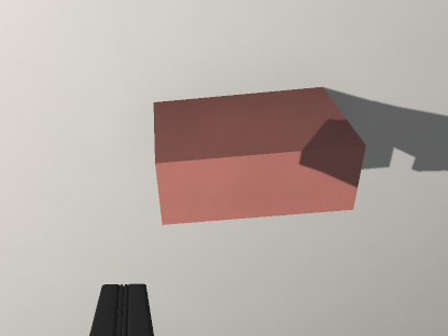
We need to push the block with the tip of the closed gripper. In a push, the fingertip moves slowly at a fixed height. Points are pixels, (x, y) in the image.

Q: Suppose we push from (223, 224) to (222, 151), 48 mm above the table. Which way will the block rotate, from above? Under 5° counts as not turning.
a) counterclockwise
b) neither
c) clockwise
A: c
